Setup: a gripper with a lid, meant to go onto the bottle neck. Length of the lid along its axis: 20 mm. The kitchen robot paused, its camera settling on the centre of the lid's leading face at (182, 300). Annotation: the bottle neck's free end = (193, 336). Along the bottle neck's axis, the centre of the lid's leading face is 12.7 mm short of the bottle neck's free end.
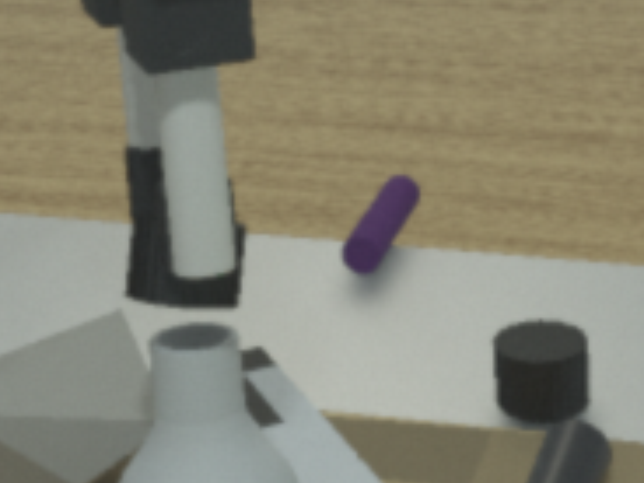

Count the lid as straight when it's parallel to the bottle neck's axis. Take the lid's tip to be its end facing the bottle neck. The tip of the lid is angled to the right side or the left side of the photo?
It is angled to the left side.

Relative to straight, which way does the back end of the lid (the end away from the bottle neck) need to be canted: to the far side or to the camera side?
Camera side

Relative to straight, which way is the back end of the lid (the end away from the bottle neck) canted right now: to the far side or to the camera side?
Far side

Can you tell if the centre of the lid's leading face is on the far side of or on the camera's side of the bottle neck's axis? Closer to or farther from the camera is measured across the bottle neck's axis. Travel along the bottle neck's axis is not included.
Camera's side

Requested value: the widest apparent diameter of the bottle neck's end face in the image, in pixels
87 px

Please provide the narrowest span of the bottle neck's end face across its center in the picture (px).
29 px

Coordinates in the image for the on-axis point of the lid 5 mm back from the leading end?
(183, 280)

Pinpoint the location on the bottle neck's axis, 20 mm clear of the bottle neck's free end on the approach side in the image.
(186, 261)

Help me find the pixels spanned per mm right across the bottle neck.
3.9

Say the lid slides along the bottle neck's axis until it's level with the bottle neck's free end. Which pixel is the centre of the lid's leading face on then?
(186, 349)

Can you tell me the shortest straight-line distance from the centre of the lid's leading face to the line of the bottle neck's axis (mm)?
8.9 mm
